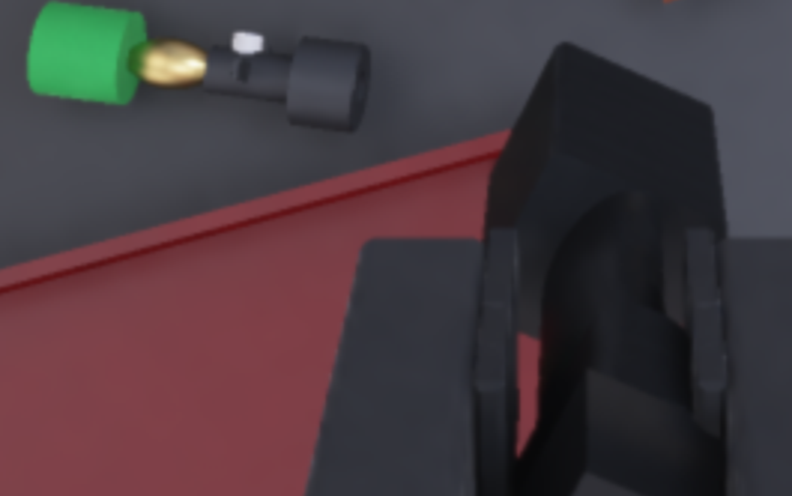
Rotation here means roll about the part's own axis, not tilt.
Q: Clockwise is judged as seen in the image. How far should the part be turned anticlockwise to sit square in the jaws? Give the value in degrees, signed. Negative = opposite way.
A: 25.7
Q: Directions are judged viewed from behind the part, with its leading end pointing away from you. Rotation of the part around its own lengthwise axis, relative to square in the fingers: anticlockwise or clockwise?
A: clockwise
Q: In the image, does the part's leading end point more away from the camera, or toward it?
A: away
